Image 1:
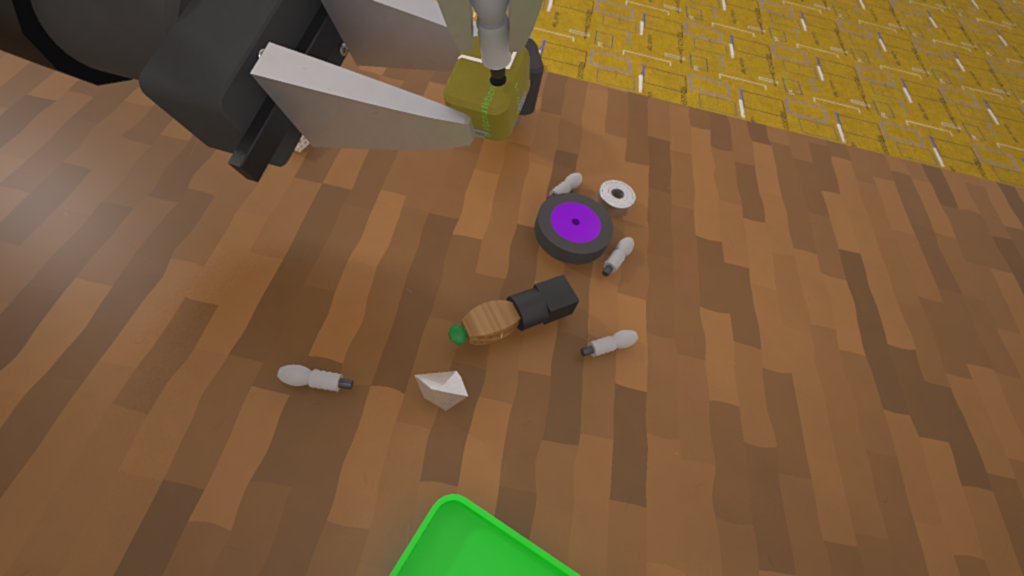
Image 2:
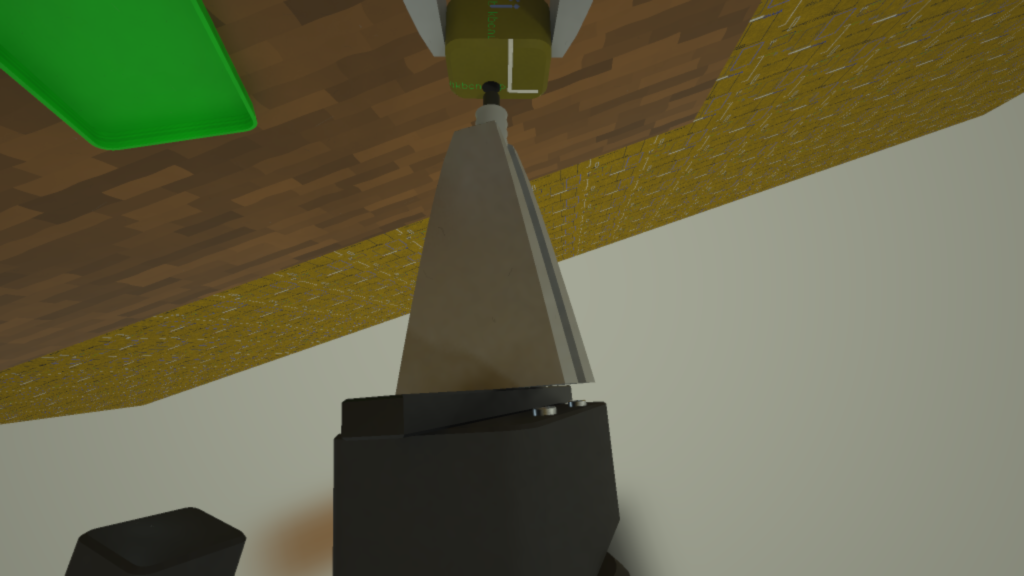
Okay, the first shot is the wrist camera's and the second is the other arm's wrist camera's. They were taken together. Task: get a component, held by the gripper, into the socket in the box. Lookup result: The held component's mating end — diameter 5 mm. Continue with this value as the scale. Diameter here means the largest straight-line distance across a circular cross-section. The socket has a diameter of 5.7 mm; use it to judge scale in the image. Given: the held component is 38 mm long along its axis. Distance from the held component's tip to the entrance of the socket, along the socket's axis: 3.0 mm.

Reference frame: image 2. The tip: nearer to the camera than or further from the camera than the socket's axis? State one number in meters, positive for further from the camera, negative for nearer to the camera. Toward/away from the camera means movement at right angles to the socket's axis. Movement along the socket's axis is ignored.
0.0002

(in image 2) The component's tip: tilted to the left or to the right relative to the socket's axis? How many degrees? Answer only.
0.0°
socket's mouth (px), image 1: (498, 79)
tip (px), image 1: (498, 73)
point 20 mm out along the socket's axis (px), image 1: (492, 30)
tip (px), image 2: (491, 96)
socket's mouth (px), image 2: (491, 87)
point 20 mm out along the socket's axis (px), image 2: (491, 145)
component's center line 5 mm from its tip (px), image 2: (491, 110)
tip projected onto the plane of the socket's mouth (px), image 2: (491, 88)
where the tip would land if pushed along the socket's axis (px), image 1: (498, 79)
